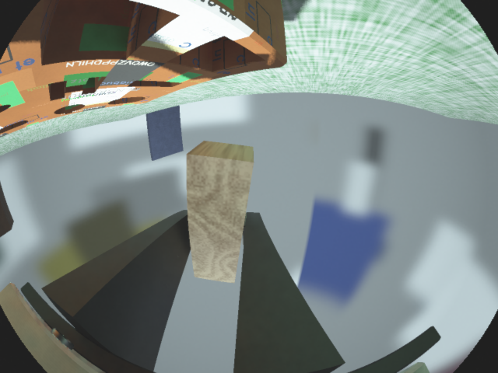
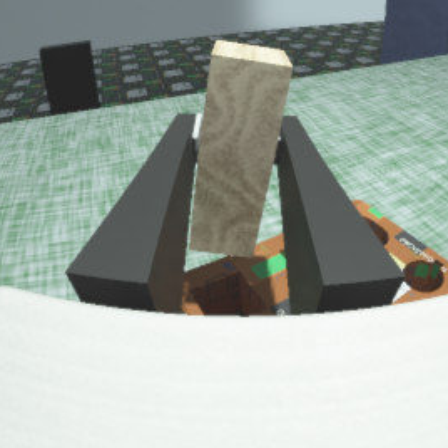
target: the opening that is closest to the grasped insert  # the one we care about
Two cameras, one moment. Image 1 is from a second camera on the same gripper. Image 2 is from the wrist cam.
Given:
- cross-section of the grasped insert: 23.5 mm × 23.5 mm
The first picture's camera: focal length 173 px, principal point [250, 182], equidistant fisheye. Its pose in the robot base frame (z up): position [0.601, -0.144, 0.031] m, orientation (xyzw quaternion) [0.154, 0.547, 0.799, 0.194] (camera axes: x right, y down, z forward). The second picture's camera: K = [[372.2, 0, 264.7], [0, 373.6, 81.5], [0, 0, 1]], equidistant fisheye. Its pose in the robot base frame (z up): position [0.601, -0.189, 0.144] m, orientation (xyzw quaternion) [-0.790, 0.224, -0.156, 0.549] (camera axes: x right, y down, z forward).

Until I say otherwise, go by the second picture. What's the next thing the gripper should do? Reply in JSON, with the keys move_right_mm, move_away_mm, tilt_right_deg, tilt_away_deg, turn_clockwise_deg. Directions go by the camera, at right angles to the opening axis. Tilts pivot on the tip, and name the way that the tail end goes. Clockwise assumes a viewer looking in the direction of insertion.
{"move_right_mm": -0.3, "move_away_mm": -6.3, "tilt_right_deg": -10, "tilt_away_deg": -3, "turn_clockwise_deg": -28}
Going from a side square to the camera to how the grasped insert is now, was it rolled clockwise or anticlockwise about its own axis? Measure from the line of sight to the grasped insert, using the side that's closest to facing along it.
Anticlockwise
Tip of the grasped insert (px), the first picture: [224, 149]
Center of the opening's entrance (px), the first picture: [216, 58]
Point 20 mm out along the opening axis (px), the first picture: [218, 111]
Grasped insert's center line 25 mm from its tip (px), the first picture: [219, 202]
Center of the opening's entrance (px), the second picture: [227, 299]
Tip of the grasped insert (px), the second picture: [222, 234]
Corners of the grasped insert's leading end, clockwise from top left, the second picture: [194, 212], [250, 219], [253, 257], [188, 250]
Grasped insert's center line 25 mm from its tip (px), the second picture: [230, 180]
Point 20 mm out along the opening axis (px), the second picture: [224, 271]
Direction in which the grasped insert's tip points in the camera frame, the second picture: [-0.17, 0.95, 0.27]
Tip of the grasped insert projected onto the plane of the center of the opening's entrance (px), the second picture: [227, 288]
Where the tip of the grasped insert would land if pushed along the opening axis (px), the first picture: [220, 63]
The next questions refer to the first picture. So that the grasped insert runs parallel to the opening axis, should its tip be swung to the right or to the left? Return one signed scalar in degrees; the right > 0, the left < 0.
-9
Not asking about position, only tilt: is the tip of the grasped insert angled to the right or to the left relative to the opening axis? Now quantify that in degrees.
9 degrees right
